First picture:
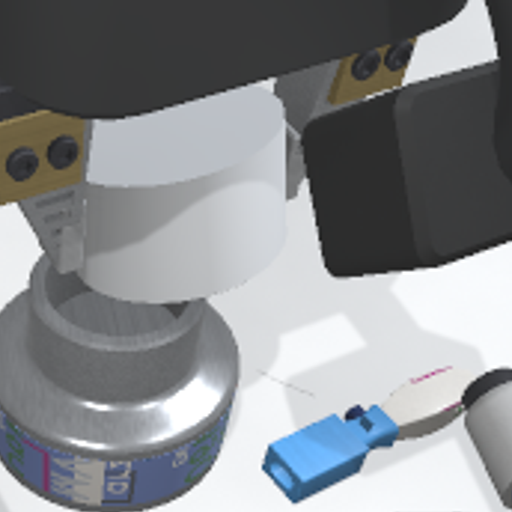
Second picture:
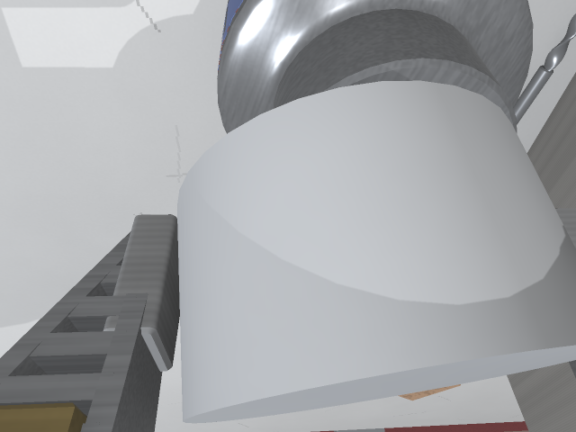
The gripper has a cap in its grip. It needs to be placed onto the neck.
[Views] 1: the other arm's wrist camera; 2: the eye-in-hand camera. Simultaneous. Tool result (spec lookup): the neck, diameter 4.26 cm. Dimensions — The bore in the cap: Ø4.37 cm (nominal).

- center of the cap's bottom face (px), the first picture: [177, 243]
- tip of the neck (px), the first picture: [117, 284]
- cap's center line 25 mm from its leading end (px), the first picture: [166, 135]
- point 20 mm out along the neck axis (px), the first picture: [124, 213]
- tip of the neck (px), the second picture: [393, 172]
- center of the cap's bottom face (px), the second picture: [342, 200]
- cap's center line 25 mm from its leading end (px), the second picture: [385, 377]
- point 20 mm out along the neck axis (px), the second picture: [422, 264]
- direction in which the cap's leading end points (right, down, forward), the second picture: [-0.15, -0.88, 0.46]
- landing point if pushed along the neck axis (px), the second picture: [333, 149]
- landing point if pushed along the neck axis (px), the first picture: [171, 283]
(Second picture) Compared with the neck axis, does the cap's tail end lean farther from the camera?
yes
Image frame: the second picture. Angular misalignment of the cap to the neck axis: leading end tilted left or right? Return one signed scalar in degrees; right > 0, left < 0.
-1
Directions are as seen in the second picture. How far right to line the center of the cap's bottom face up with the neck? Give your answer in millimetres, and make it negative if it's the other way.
+9
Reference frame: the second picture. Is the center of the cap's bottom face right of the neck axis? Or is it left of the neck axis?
left
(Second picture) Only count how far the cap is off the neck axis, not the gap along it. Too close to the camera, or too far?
Too close.
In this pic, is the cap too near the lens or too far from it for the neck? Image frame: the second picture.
Too near
